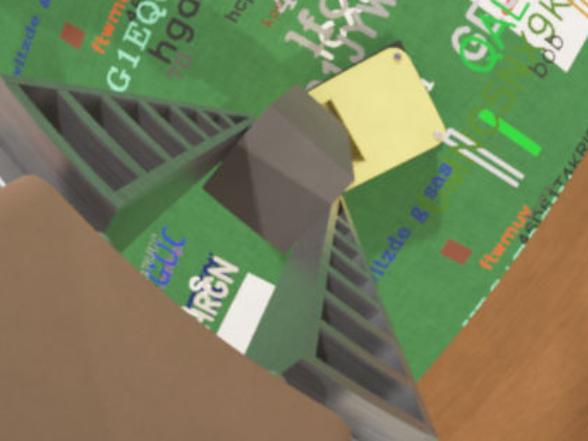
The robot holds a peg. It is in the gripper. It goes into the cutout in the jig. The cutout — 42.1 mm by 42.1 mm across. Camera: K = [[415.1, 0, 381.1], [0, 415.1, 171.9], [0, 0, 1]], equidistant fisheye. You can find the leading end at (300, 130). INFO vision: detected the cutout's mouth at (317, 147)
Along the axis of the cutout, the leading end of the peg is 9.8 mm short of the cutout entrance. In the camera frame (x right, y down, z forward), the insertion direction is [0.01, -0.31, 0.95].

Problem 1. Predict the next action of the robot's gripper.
Tilt the peg's tail end 7° left and 2° toward the bottom of the picture, pivoting on its leading end. Turn it 18° clockwise, as seen from its tail end. Shift the peg 7.9 mm right and 13.1 mm toward the bottom of the picture. Then guide it straight in.
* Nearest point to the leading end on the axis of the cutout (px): (314, 152)
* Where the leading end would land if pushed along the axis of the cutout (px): (303, 126)
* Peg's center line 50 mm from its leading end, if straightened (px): (278, 153)
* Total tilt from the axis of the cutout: 7°
